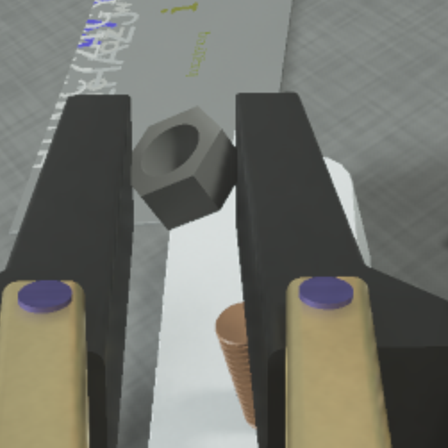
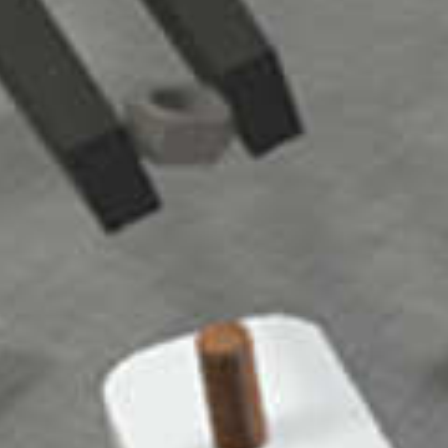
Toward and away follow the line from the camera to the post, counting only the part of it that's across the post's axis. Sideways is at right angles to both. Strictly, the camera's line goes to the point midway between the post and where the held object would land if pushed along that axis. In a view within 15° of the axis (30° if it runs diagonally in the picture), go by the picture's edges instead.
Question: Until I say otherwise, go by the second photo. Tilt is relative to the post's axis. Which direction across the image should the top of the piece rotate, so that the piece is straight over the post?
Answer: Left
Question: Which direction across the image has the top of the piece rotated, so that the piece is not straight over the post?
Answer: Right
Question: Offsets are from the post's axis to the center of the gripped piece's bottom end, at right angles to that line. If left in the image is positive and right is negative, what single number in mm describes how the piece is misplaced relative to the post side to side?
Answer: +1.7 mm
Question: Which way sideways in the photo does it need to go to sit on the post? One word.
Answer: right
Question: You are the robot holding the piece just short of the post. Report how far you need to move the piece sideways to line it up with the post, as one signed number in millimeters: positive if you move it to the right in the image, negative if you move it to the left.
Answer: +1.7 mm
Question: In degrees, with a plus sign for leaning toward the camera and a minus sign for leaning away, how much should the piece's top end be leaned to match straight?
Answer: +4.0°
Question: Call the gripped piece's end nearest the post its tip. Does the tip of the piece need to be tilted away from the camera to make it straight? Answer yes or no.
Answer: yes
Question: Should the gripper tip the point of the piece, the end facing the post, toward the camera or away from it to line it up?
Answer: Away from it
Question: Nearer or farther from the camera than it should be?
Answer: farther
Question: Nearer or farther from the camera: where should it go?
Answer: nearer
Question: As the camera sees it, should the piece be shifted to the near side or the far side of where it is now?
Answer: the near side
